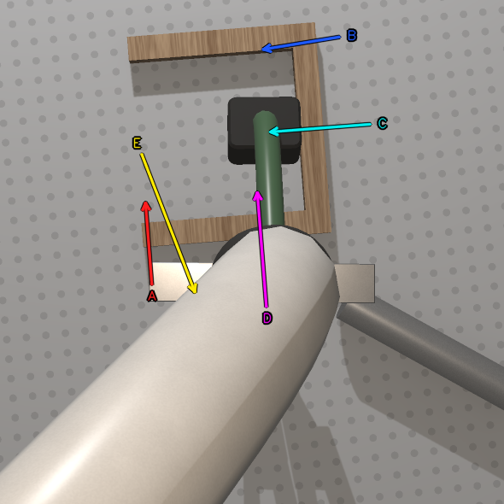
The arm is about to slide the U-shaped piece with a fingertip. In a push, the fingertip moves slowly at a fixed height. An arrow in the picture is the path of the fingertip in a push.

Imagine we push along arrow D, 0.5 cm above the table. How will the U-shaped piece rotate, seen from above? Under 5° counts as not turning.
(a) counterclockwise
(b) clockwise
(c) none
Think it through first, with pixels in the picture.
The push goes from [266, 306] to [257, 192].
In the picture, it goes mostly up.
The center of mass is at [253, 133].
The push's line passes through the center of mass.
Pushing up, through the center of mass, slides it with almost no turn.
Answer: c
